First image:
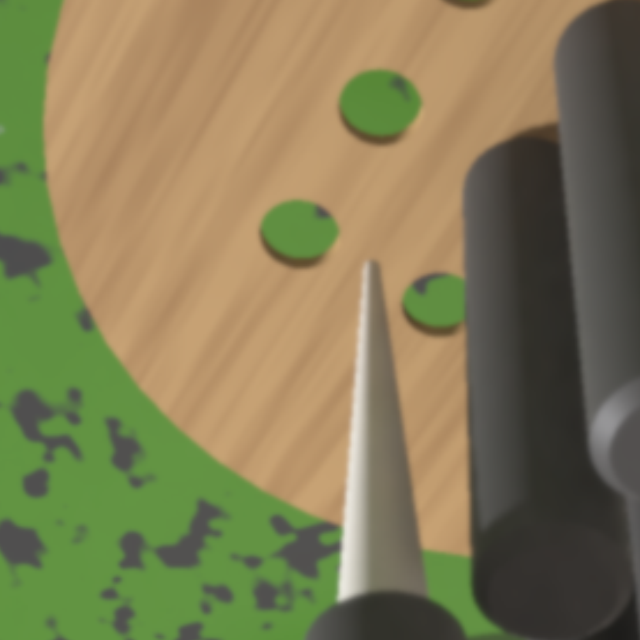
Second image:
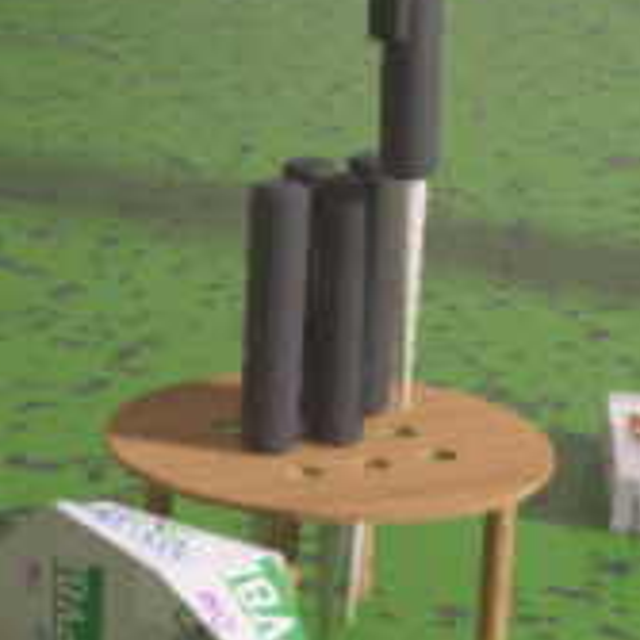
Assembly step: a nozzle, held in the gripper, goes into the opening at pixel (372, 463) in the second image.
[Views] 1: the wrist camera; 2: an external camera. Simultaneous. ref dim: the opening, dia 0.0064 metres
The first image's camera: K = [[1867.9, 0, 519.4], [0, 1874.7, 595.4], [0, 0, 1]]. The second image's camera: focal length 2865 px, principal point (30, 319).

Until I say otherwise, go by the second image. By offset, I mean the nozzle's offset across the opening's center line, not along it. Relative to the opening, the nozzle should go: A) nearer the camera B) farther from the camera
A

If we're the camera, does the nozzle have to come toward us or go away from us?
toward us

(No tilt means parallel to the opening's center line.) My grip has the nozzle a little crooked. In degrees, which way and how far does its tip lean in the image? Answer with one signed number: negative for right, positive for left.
-2°

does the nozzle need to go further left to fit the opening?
yes

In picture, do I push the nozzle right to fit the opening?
No

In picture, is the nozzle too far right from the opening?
Yes
